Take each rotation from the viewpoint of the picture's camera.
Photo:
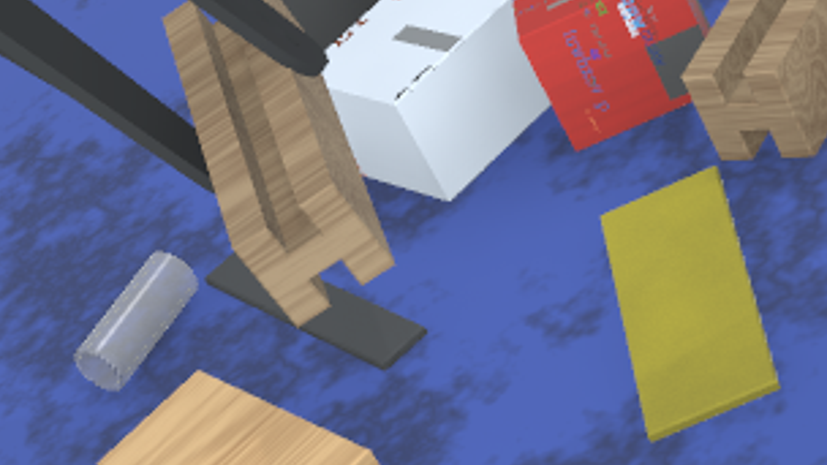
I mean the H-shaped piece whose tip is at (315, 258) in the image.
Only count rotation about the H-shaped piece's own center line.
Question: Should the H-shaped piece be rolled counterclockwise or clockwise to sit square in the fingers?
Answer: counterclockwise

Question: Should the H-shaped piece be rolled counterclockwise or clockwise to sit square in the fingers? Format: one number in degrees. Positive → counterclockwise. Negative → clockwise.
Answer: 26
